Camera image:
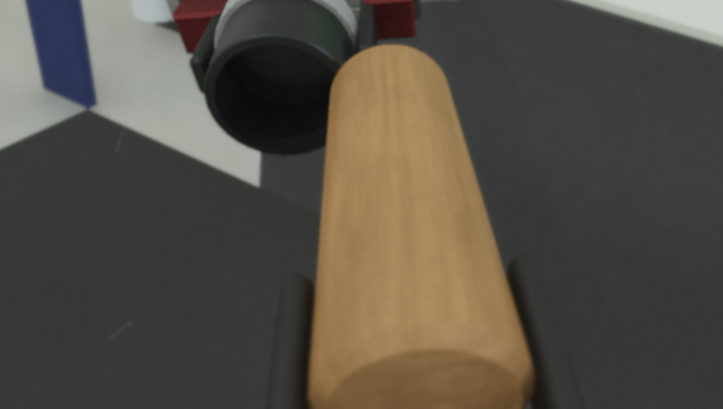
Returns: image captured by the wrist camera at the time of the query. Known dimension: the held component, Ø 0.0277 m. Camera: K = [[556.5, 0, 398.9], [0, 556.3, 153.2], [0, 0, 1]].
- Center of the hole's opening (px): (279, 100)
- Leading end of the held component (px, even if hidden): (389, 96)
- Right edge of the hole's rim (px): (343, 104)
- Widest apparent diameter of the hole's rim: 131 px
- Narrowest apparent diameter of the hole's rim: 103 px
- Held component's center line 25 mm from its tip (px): (396, 156)
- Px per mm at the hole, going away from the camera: 3.4
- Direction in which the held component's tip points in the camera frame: [-0.07, -0.56, 0.82]
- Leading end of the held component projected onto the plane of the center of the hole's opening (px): (389, 92)
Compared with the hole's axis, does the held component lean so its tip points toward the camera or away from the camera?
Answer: Away
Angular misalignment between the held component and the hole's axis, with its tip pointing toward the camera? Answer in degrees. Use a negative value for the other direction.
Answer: -6
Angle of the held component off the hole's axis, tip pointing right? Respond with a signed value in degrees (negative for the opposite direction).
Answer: 0
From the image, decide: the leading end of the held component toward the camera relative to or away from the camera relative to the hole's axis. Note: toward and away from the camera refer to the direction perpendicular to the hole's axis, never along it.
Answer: Toward
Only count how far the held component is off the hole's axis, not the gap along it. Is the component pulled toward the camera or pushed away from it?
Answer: pulled
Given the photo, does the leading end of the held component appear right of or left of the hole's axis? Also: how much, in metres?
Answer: 0.0257 m right
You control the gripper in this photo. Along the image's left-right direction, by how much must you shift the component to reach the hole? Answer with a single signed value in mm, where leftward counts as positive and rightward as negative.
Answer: +25.7 mm
